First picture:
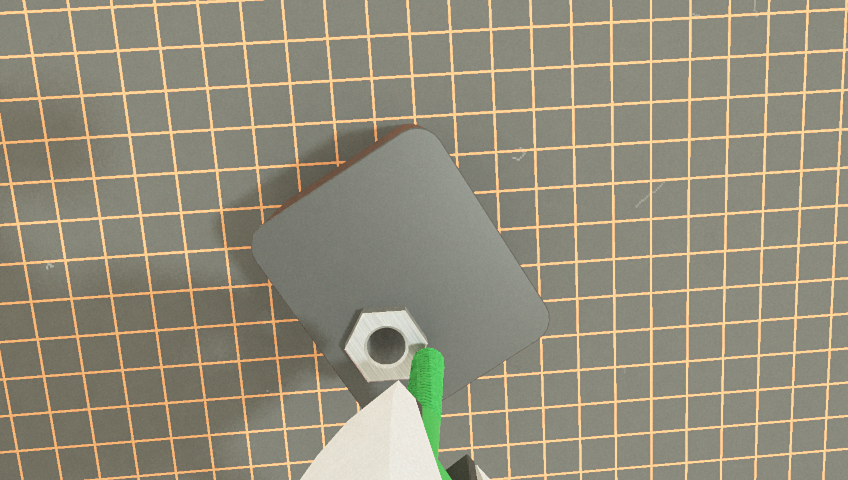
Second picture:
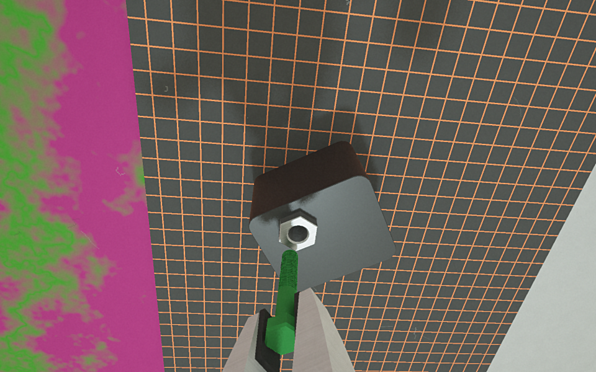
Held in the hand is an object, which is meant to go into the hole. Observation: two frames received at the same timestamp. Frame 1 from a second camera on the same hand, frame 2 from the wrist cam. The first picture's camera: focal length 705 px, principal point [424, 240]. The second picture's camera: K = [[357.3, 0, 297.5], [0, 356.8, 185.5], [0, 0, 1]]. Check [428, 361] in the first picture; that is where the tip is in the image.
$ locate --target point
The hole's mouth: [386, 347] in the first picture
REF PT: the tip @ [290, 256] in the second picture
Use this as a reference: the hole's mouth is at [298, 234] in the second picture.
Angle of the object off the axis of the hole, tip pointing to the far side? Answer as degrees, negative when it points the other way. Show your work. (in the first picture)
Tip at [428, 361]
20 mm back along its center line: [423, 403]
If it were straight, that would be at [434, 395]
The difference has a component of 7.2 px to the far side
At about 4.41 px/mm, that's 7.2 / 4.41 = 1.6 mm
Its tail end leans asin(1.6 / 20) = 5° that way, so its tip points to the near side
Final answer: -5

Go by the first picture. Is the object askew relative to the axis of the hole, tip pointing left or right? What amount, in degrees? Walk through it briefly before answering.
Tip at [428, 361]
20 mm back along its center line: [423, 403]
If it were straight, that would be at [434, 395]
The difference has a component of 11.6 px left
At about 4.69 px/mm, that's 11.6 / 4.69 = 2.5 mm
Its tail end leans asin(2.5 / 20) = 7° that way, so its tip points right
Final answer: Right, 7°

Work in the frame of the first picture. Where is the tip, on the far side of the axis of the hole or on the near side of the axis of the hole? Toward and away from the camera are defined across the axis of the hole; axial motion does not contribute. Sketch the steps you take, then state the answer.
The first picture: tip at [428, 361], hole at [386, 347]
The second picture: tip at [290, 256], hole at [298, 234]
Let g be the gap along the axis, d the offset away from the first picture's camera, and s the offset to the right in the first picture
s ≈ 9.8 mm
In the first picture it looks 3.8 mm out along the axis: 0.33 g + 0.94 d - 0.08 s = 3.8
In the second picture it looks 9.9 mm out along the axis: 0.58 g - 0.12 d + 0.81 s = 9.9
Solving: g = 4.1 mm, d = 3.4 mm
Final answer: Far side
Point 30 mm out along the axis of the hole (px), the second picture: [301, 277]
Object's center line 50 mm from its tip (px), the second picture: [284, 331]
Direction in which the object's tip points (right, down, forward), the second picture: [0.02, -0.34, 0.94]
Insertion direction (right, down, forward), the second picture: [-0.05, -0.46, 0.89]
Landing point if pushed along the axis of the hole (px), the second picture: [289, 250]
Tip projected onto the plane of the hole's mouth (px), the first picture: [427, 355]

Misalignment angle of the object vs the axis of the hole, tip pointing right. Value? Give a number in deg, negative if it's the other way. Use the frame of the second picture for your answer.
4

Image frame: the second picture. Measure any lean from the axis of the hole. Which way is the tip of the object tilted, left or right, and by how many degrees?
Right, 4 degrees

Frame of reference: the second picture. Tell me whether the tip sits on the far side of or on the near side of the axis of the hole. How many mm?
Far side, 9.3 mm

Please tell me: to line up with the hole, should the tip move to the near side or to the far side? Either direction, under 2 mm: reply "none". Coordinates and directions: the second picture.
Near side
